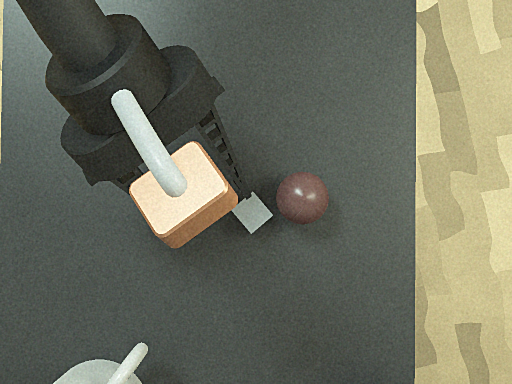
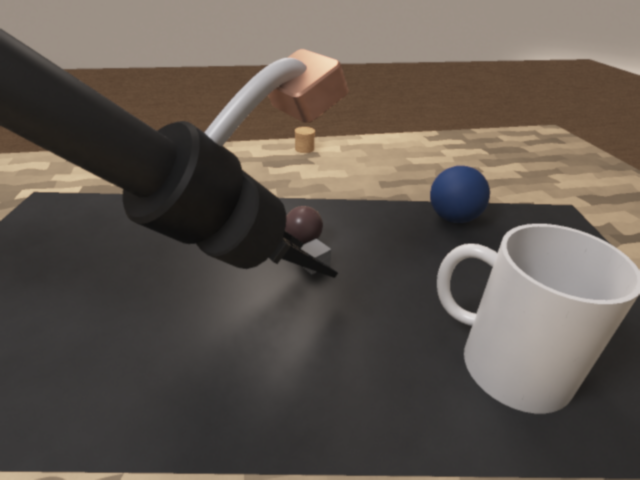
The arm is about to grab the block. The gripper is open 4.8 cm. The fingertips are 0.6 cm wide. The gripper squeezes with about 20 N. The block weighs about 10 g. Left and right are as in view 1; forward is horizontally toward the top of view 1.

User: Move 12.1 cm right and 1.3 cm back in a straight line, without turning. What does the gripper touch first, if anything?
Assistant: The ball
